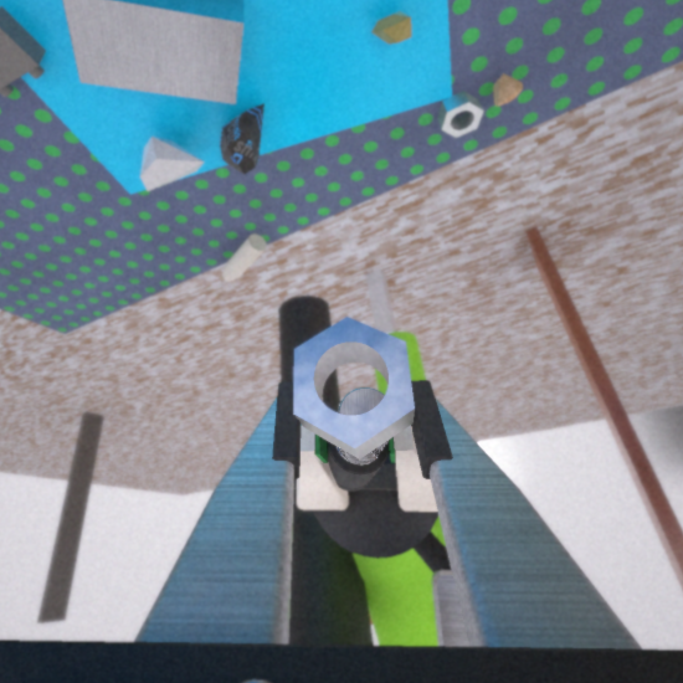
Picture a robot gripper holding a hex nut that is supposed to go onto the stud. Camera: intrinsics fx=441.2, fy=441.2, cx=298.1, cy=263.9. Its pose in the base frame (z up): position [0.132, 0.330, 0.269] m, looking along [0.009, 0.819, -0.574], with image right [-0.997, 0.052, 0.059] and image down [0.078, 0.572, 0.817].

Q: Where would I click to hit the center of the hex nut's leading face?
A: [355, 394]
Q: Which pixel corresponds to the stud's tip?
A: [367, 415]
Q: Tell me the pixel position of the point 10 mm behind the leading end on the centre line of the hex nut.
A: [352, 382]
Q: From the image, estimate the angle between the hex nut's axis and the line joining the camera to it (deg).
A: 16°
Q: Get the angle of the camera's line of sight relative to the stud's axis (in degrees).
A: 14°
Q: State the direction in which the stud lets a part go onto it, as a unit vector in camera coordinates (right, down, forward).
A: [0.05, 0.53, 0.85]
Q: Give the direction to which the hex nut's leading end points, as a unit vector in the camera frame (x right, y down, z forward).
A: [0.19, 0.53, 0.83]
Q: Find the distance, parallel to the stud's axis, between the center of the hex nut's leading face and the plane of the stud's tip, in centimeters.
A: Unclear from nearly end-on: probably 0.90 to 2.30 cm. A side view would settle it.
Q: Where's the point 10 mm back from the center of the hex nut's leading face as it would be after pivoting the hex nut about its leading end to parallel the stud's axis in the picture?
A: [358, 382]
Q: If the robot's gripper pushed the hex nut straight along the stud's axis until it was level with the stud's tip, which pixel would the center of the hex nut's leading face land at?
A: [353, 406]
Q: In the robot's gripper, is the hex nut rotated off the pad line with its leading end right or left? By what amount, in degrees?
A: Right, 8°
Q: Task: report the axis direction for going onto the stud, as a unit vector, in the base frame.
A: [0.00, 1.00, -0.06]
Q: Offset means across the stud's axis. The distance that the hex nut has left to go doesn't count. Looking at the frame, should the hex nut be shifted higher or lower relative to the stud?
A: Lower
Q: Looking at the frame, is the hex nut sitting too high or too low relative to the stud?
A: Too high
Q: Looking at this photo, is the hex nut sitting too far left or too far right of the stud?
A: It's sitting too far left.
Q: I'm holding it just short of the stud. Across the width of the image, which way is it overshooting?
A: To the left.
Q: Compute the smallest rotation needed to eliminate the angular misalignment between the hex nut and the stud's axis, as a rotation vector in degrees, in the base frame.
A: [-1, 0, -8]
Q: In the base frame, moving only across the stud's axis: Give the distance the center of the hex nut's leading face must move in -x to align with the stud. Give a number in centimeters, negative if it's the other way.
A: 0.33
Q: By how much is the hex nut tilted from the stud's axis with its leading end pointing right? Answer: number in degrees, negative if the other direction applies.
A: 8
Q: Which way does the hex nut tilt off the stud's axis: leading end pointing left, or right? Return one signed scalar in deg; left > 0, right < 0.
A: -8
